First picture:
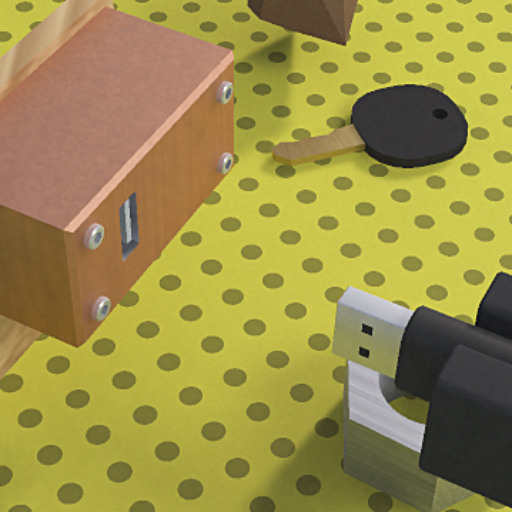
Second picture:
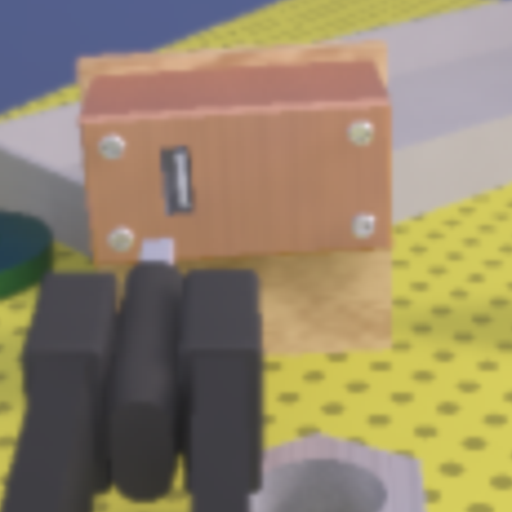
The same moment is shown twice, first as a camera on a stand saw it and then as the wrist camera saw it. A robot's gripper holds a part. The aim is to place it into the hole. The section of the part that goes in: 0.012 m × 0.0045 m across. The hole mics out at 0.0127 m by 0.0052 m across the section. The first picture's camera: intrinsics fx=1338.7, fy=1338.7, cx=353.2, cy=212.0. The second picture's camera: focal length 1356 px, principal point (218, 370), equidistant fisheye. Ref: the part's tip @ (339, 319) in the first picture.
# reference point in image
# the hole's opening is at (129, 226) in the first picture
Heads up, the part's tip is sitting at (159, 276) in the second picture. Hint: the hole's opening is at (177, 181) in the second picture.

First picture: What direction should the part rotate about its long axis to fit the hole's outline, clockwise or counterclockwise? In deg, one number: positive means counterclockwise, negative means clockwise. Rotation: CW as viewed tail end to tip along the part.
+3
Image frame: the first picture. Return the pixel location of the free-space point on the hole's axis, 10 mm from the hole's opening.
(179, 246)
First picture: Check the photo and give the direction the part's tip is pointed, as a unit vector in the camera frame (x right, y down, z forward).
[-0.90, -0.34, 0.27]
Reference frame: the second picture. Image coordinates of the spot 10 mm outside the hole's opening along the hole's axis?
(175, 200)
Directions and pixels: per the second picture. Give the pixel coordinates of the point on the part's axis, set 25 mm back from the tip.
(151, 353)
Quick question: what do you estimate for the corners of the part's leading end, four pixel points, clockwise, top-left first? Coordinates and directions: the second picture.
(142, 239), (173, 238), (175, 312), (145, 313)
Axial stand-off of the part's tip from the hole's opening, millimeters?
40.8 mm
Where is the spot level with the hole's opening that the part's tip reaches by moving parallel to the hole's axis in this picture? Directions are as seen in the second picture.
(168, 183)
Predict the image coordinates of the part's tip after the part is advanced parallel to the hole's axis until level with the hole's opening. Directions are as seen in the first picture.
(124, 233)
